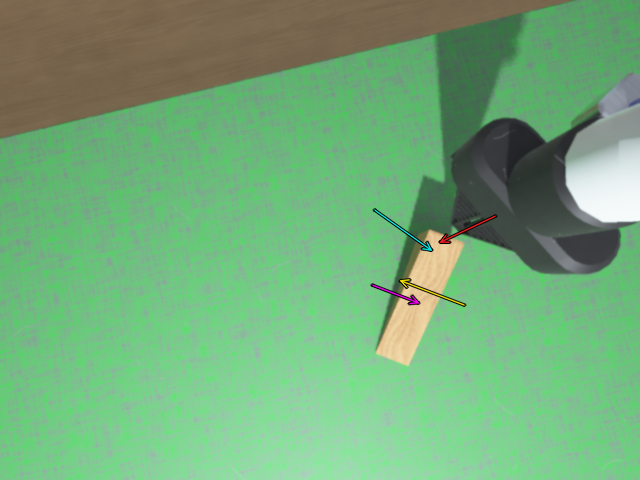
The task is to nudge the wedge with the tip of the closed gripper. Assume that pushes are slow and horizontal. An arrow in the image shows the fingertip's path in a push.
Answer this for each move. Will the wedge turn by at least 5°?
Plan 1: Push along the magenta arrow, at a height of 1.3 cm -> Yes.
